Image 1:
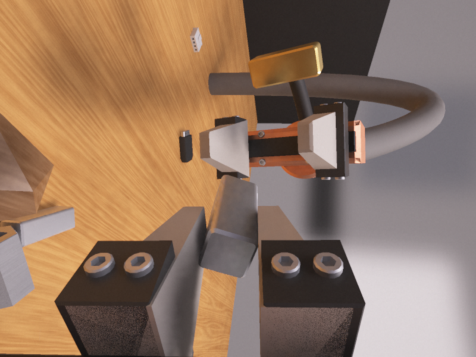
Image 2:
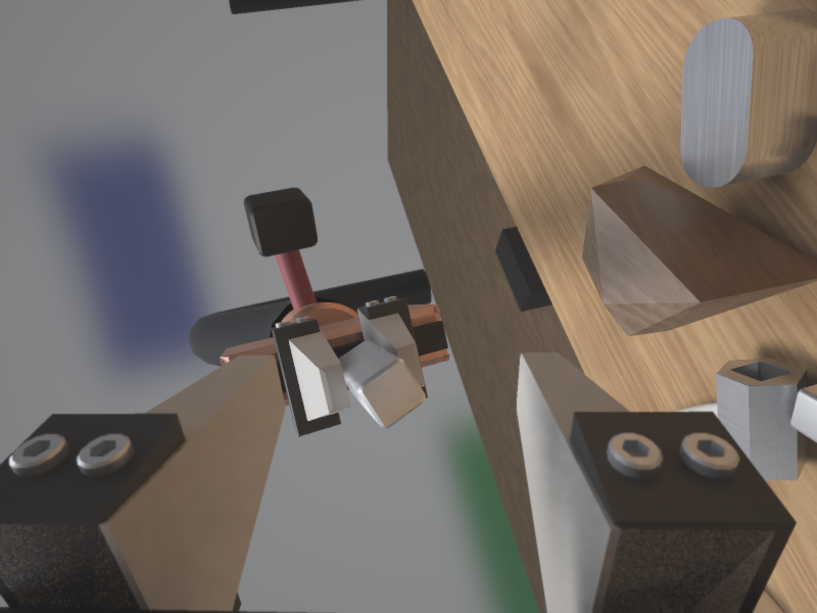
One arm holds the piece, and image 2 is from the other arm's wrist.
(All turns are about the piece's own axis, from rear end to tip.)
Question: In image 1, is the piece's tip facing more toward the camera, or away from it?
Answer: Away
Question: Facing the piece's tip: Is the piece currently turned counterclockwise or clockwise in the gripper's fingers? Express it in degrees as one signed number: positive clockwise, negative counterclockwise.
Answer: -20
